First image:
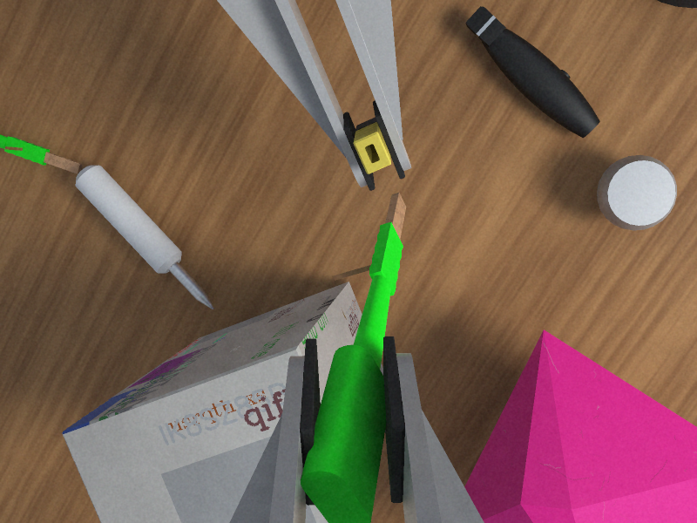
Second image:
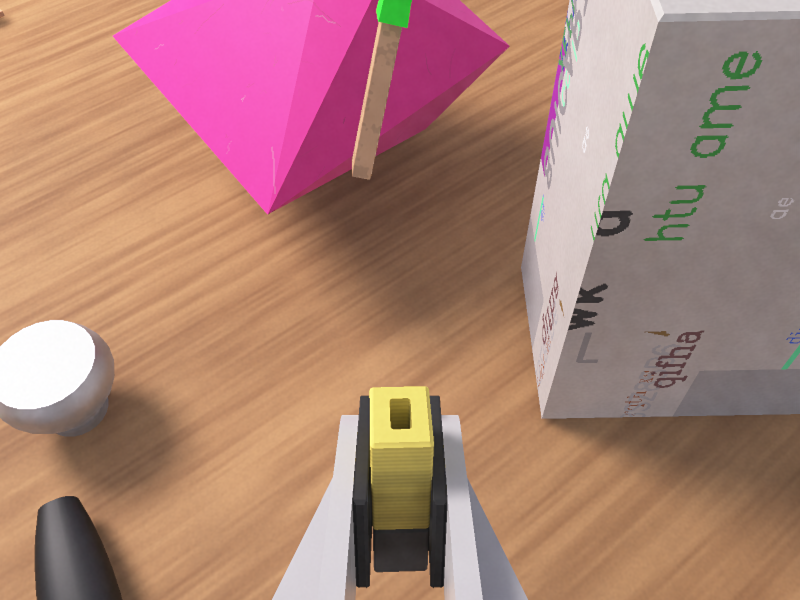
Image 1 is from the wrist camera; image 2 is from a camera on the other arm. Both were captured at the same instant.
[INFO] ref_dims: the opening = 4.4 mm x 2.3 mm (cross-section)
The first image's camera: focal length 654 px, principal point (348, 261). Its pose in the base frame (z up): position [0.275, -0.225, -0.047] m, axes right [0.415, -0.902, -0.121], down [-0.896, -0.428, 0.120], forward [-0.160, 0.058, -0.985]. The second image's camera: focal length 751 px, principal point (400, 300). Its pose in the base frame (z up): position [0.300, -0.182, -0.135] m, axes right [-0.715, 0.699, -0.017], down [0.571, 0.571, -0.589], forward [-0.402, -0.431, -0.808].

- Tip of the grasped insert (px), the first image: (399, 200)
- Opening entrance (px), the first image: (372, 153)
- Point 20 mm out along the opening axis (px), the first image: (371, 173)
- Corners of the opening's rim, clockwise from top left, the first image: (364, 147), (373, 143), (380, 160), (371, 163)
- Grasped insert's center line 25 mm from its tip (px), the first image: (384, 271)
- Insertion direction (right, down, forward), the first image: [0.04, -0.37, 0.93]
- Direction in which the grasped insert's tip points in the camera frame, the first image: [0.17, -0.58, 0.80]
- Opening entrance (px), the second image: (400, 413)
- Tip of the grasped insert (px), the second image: (360, 171)
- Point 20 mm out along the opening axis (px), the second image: (401, 260)
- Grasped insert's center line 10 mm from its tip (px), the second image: (382, 61)
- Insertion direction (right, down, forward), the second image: [-0.01, 0.78, 0.62]
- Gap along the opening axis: 25.6 mm
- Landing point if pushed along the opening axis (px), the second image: (367, 372)
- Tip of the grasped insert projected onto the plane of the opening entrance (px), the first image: (396, 171)
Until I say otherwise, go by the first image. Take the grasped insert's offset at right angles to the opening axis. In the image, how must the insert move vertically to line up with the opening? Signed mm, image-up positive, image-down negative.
+4.2 mm
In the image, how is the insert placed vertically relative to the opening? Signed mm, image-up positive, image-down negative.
-4.2 mm
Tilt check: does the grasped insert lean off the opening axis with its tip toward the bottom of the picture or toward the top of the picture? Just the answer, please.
Up
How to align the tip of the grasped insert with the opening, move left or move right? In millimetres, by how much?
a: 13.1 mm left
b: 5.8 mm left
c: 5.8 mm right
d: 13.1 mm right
b
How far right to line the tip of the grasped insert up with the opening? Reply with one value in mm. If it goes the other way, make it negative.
-5.8
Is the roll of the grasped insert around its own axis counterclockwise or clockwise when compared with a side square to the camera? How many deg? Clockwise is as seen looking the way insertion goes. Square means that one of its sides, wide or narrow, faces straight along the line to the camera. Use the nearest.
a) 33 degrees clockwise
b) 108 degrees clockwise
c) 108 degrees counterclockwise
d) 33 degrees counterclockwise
d
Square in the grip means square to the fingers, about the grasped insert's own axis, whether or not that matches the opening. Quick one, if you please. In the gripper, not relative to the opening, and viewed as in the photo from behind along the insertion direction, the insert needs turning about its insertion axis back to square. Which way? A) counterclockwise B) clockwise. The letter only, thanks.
B
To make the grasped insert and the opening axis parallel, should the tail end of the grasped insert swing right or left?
Right
